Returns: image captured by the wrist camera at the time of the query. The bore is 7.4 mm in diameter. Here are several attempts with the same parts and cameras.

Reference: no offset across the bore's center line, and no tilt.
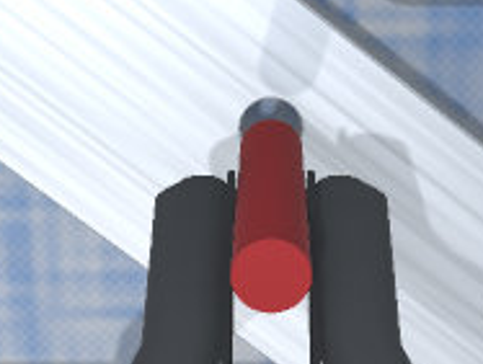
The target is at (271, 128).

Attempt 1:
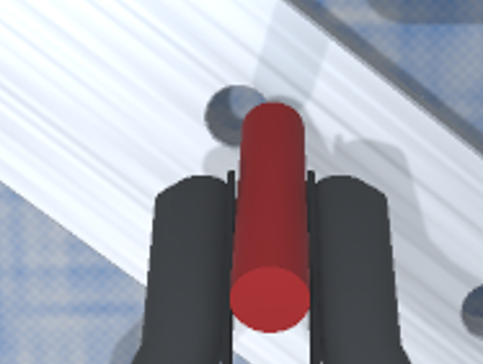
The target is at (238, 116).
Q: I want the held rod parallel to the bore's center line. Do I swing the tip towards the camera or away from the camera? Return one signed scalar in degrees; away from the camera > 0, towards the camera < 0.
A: 9.6
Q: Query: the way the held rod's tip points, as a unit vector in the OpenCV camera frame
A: [0.01, -0.38, 0.92]

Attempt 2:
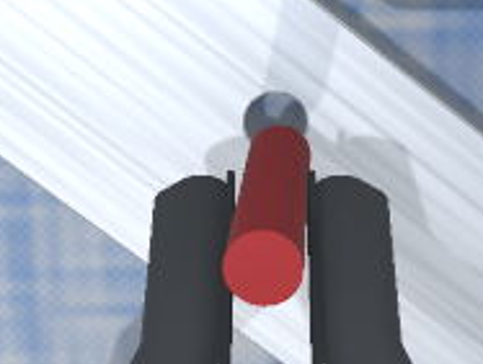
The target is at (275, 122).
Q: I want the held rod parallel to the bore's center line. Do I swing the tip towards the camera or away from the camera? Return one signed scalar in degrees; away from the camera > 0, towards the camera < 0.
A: -2.7
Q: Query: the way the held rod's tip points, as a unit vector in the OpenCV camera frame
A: [0.05, -0.18, 0.98]

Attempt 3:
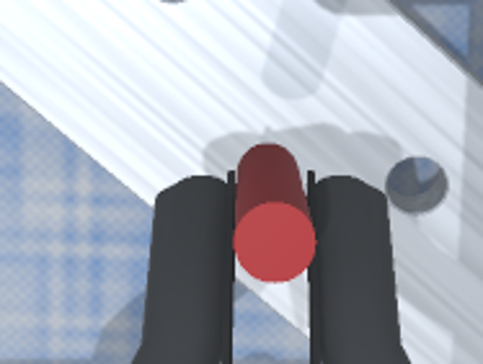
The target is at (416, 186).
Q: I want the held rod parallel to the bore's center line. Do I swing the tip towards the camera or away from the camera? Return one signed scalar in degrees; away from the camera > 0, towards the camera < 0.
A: -10.9
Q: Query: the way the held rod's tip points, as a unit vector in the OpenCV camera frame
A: [-0.02, -0.03, 1.00]

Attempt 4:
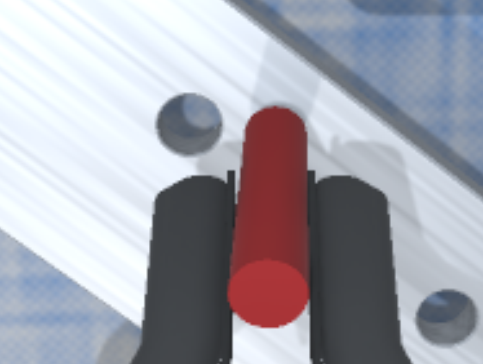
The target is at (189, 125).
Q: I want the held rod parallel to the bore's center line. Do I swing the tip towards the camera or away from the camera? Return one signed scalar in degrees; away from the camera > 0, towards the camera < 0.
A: 7.0
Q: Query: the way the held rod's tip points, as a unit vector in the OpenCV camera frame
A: [0.03, -0.34, 0.94]

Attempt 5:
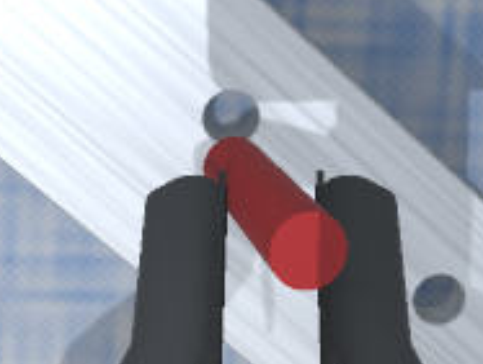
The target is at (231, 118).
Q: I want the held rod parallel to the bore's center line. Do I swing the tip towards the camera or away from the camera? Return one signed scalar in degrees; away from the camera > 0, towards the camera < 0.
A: -2.6
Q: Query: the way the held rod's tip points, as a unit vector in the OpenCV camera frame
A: [-0.25, -0.09, 0.96]

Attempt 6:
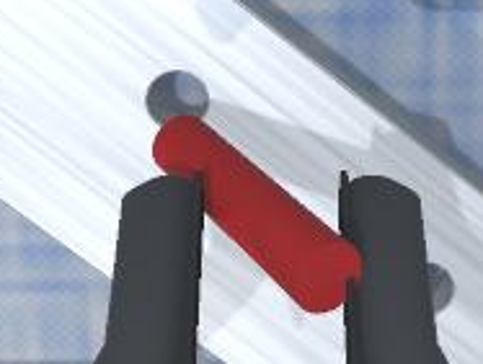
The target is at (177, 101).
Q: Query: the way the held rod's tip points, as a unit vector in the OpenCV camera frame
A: [-0.50, -0.29, 0.82]

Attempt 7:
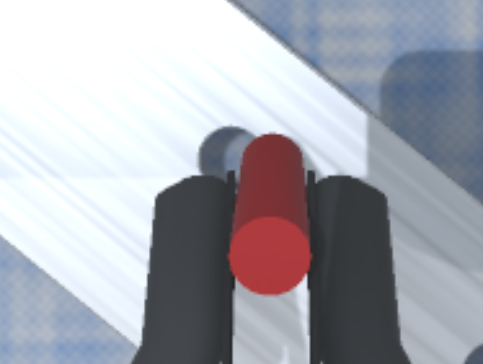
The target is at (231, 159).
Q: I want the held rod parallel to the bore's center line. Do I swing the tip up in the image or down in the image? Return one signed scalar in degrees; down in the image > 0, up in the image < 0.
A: 6.4
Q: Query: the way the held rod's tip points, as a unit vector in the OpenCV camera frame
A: [0.01, -0.11, 0.99]
